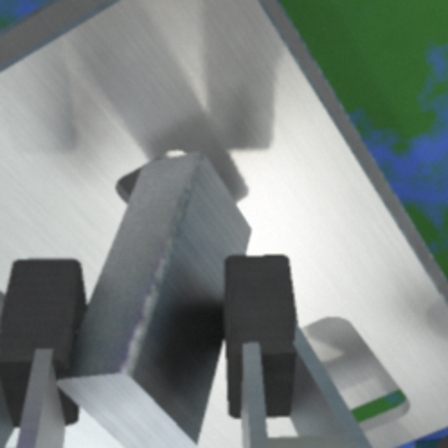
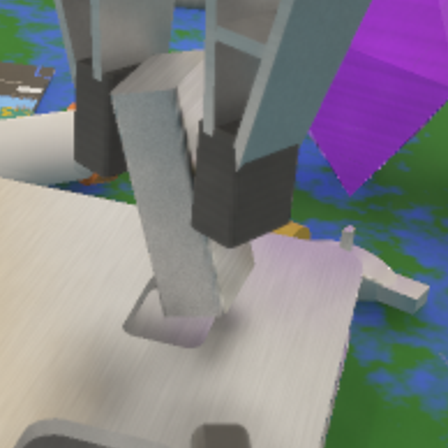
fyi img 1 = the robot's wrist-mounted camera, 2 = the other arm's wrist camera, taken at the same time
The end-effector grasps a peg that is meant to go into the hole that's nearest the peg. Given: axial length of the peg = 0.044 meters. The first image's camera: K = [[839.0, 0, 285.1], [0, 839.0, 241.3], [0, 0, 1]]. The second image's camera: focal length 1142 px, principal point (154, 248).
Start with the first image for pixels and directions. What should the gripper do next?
Swing the peg's back end 14° right and 10° to the near side, pivoting on its tip. Twist it 5° counterclockwise, as seen from its back end. Move the peg 3.1 mm left and 5.6 mm to the far side. Then guide it straight in.

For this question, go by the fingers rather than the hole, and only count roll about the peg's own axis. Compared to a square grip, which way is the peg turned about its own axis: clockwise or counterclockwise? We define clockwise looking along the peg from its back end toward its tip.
counterclockwise
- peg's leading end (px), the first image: (199, 199)
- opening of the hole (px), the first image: (182, 210)
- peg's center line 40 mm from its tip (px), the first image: (135, 394)
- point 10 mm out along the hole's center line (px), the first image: (181, 244)
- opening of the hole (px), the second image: (175, 309)
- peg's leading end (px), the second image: (210, 288)
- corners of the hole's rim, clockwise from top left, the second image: (154, 271), (228, 287), (199, 351), (118, 332)
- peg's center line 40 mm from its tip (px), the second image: (166, 90)
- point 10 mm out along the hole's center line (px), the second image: (180, 263)
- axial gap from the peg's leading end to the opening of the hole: 4.3 mm
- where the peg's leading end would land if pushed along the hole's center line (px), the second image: (207, 307)
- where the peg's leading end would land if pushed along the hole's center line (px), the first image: (198, 185)

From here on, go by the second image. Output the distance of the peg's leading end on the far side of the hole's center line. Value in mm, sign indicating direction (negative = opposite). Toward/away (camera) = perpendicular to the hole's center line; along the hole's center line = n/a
+1.9
